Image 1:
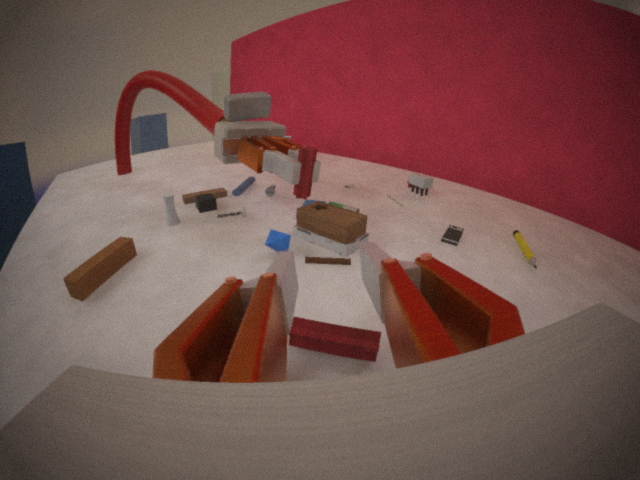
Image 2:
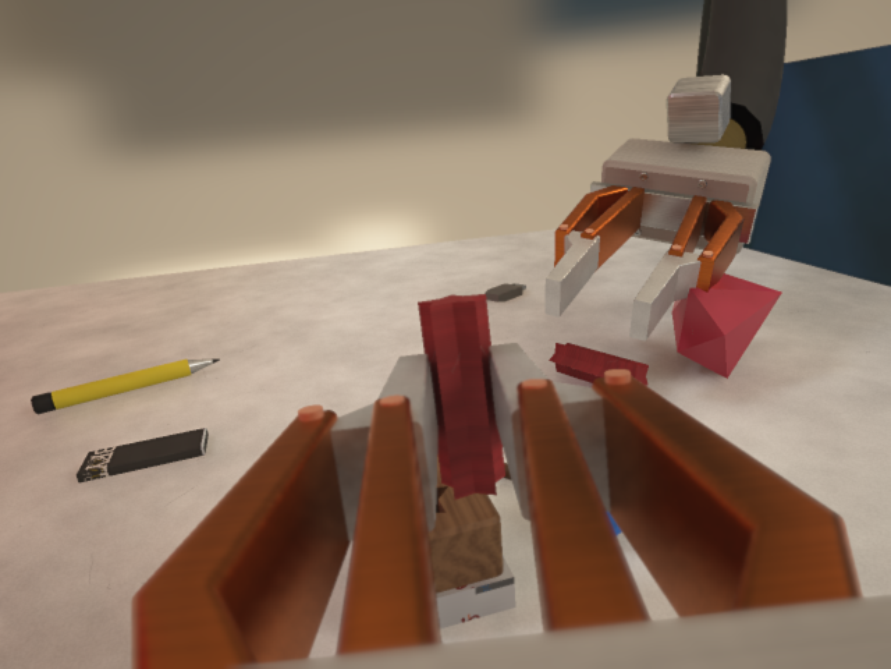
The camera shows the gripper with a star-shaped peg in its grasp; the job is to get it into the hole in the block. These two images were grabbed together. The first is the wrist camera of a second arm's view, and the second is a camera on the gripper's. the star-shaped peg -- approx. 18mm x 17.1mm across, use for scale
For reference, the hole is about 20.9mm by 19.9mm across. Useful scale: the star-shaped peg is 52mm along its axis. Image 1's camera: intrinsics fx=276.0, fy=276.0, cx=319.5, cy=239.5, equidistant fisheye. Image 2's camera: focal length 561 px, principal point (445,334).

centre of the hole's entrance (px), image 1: (320,207)
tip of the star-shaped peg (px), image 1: (301,196)
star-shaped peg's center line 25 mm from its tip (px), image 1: (304,173)
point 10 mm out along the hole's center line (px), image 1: (320,198)
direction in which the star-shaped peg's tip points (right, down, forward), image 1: [-0.16, 0.84, 0.52]
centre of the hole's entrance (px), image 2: (418,500)
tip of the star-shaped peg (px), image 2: (474,484)
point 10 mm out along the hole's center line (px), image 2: (414,471)
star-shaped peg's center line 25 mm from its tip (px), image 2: (463,397)
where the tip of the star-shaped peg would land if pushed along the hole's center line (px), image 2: (476,519)
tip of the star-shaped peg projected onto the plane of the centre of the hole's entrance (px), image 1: (301,207)
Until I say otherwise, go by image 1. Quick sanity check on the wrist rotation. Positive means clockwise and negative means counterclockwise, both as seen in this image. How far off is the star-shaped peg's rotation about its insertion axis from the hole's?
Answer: 14°
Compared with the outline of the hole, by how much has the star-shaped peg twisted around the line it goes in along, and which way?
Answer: Clockwise, 14°.
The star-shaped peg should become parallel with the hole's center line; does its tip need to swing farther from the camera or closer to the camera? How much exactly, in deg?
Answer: 6° closer
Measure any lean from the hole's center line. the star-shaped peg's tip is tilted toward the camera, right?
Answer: no
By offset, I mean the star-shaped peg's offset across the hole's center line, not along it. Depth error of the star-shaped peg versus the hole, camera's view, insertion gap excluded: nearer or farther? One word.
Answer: nearer
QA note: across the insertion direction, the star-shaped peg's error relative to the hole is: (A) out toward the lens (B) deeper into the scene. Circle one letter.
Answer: A
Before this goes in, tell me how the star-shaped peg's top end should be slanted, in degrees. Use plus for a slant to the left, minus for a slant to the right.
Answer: +7°
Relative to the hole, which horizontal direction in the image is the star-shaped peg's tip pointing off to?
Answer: Left
